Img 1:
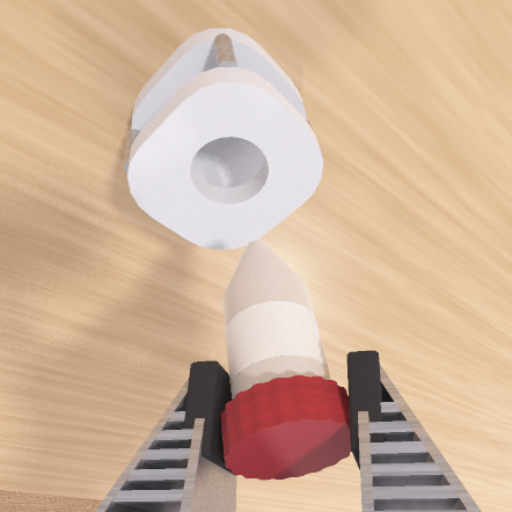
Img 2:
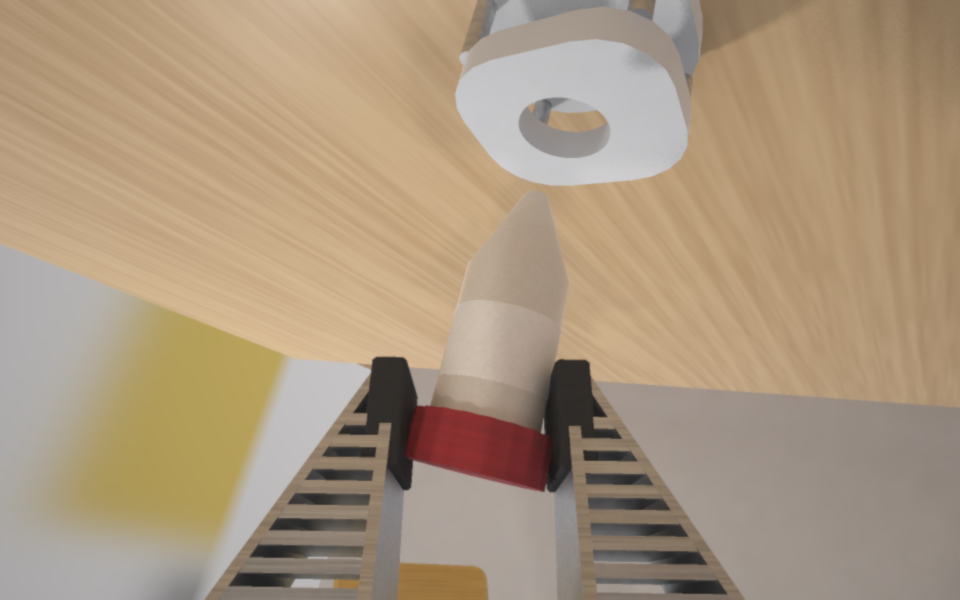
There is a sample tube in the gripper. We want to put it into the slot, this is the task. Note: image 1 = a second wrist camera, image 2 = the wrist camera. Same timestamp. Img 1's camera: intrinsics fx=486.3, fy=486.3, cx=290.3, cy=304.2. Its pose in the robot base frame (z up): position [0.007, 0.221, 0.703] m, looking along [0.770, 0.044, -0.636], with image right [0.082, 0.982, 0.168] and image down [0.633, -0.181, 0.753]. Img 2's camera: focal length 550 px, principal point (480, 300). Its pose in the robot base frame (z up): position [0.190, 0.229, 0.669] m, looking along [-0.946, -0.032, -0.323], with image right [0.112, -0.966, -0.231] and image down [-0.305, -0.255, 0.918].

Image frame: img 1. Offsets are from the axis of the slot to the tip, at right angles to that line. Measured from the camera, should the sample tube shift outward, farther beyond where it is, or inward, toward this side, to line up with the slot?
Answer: Inward
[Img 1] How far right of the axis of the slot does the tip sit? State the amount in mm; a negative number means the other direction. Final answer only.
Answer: 3.5
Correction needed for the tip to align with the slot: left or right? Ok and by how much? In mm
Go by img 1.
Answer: left, 3.5 mm
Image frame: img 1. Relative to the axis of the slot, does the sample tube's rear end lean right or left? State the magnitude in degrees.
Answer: 0 degrees
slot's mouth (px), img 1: (230, 172)
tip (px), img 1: (256, 247)
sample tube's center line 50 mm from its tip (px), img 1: (288, 426)
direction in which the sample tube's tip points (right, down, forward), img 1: [-0.17, -0.75, 0.64]
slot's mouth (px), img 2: (563, 130)
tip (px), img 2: (536, 197)
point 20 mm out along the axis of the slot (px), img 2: (546, 205)
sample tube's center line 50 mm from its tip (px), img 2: (479, 444)
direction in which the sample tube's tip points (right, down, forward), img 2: [0.23, -0.92, 0.32]
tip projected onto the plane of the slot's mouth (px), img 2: (557, 105)
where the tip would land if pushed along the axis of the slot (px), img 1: (246, 192)
